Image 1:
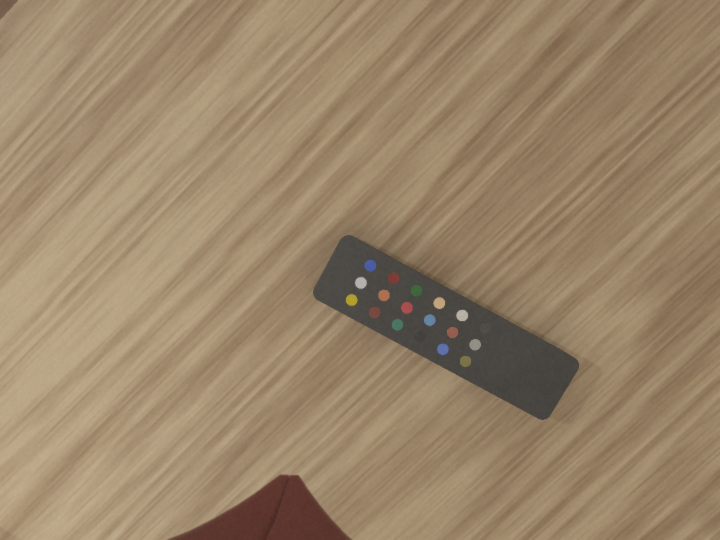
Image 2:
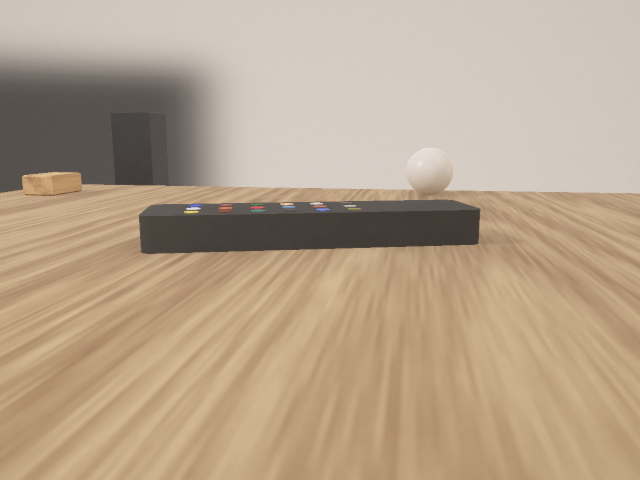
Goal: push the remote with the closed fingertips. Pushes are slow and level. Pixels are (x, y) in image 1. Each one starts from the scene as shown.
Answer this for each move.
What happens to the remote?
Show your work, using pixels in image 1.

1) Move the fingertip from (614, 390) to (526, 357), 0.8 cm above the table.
Center of mass: (444, 326)
The line of the push goes through the center of mass.
That leaves almost no lever to turn it.
Answer: It slides along with almost no turn.

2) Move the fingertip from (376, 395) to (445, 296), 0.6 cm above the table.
Center of mass: (444, 326)
Looking along the push, its line passes 0.9 cm left of the center of mass.
Pushing on the left turns it clockwise.
Answer: It slides, and turns clockwise by about 30° (seen from above).
